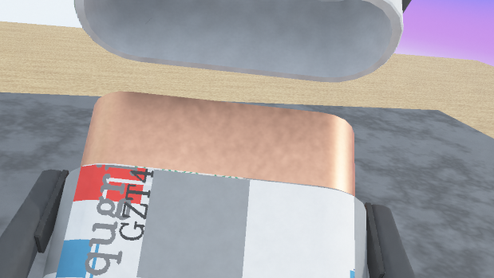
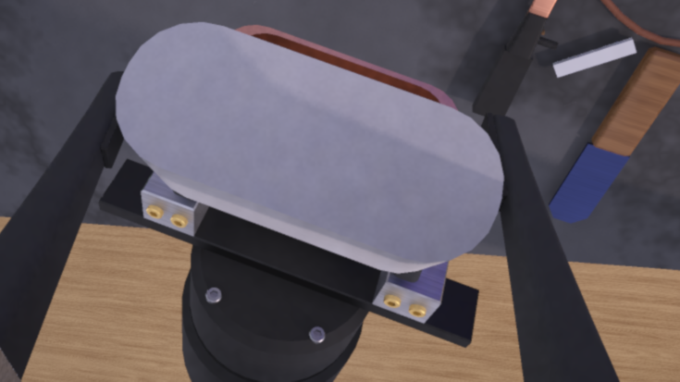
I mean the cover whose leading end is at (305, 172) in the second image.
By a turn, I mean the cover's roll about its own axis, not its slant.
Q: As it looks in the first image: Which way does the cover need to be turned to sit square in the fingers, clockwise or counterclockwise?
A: clockwise
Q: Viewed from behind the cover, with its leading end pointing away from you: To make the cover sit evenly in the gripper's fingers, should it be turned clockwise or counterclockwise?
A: counterclockwise
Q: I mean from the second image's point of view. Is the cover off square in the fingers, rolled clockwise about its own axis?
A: yes
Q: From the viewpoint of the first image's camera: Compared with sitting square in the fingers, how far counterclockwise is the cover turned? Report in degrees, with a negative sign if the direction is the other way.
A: 14
